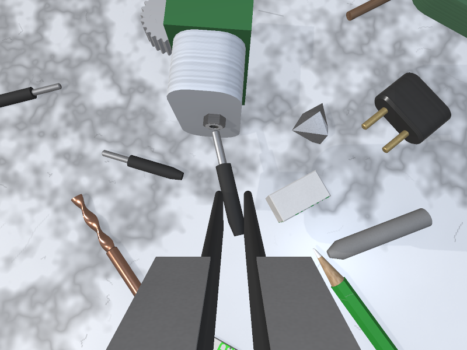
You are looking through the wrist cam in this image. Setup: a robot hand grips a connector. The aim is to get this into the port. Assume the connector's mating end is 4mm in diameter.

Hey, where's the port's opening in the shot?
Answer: [214, 126]
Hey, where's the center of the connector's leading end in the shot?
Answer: [215, 131]
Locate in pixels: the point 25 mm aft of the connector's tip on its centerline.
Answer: [226, 179]
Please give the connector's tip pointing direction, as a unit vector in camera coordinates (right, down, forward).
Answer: [-0.23, -0.95, 0.19]
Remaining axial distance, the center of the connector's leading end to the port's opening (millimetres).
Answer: 1.5 mm
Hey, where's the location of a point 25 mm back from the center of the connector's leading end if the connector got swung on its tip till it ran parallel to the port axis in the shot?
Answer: [210, 180]
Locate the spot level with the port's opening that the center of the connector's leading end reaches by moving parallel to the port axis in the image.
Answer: [215, 128]
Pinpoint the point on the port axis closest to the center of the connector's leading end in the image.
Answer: [213, 129]
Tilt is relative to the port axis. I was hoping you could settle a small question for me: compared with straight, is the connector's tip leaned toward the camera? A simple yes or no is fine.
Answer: No
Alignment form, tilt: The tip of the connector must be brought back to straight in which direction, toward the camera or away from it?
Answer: The tip must be brought back 3° toward the camera.
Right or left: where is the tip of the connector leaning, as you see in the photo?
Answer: left
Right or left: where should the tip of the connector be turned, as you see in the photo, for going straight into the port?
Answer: right
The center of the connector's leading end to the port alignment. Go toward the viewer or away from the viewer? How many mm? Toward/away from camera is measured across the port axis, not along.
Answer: 2.4 mm toward
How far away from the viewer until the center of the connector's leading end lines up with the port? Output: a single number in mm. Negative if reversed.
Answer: -2.4
